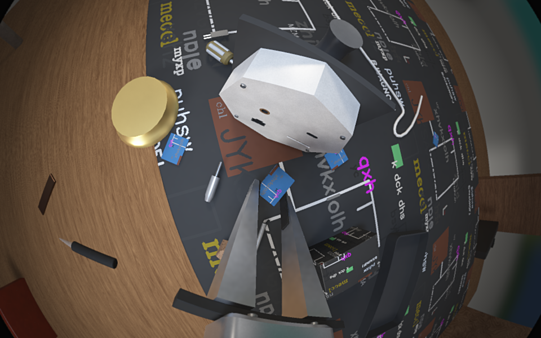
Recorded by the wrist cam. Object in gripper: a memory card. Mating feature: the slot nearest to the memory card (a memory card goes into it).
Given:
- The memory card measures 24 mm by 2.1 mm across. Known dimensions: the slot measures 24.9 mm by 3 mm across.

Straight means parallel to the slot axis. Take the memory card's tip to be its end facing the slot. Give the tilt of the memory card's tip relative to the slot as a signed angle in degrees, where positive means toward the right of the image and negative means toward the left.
+17°
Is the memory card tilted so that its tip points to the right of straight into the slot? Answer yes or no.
yes
